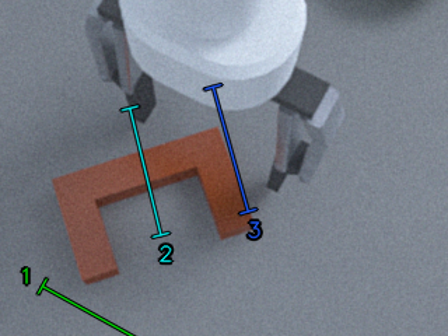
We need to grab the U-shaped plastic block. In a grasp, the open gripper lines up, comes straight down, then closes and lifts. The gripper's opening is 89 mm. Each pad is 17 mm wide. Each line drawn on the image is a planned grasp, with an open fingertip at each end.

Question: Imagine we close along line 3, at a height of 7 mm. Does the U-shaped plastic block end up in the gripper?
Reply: No.
